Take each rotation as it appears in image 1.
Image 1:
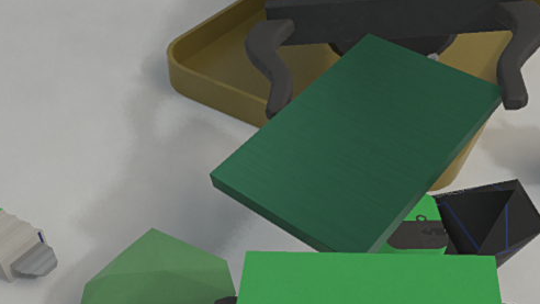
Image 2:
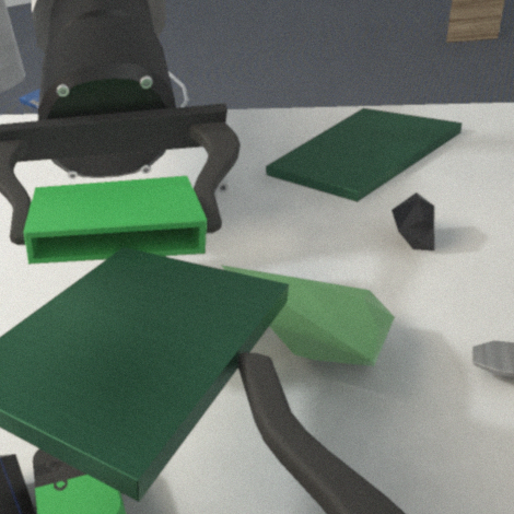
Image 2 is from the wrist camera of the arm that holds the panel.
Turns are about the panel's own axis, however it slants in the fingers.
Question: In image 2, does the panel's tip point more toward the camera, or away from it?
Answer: Away
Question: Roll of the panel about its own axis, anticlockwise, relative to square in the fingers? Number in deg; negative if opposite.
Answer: -4
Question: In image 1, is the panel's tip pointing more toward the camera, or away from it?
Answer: Toward
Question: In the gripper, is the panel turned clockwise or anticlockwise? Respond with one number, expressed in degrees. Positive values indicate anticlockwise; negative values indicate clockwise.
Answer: -4
